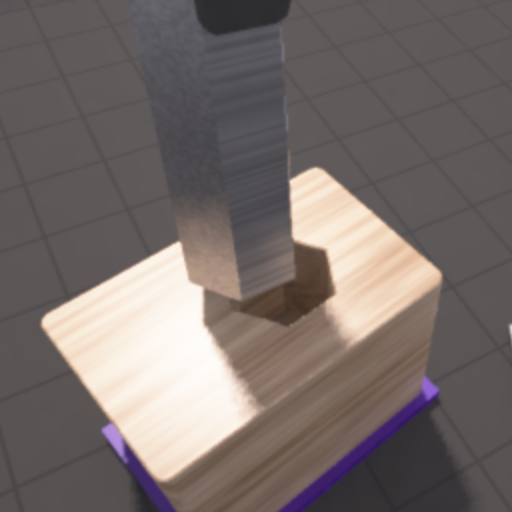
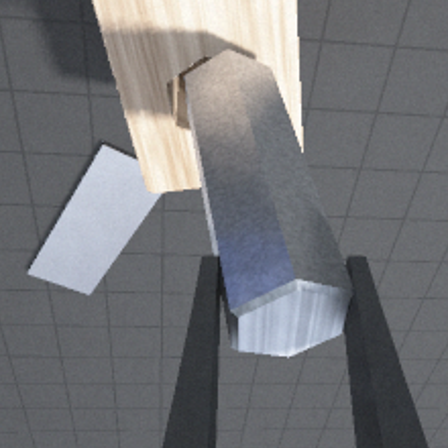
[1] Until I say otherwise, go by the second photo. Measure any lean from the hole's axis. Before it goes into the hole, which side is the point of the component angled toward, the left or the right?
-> It's angled toward the left.
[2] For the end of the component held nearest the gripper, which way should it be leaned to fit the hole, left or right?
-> left
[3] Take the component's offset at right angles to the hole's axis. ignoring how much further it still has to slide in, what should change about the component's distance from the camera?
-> make it farther
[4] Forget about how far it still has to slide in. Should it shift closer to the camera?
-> No
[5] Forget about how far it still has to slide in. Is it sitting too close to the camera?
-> Yes
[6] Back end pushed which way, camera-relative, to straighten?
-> Toward the camera.
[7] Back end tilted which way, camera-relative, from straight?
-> Away from the camera.
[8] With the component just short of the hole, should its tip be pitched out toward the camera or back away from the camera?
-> Back away from the camera
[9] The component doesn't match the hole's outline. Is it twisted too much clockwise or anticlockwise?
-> clockwise
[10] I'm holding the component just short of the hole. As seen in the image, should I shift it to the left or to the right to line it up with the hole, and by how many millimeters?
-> To the left, 4 mm
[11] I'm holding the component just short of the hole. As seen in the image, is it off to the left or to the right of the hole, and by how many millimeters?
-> To the right, 4 mm
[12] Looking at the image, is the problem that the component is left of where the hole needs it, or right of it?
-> It's right of it.
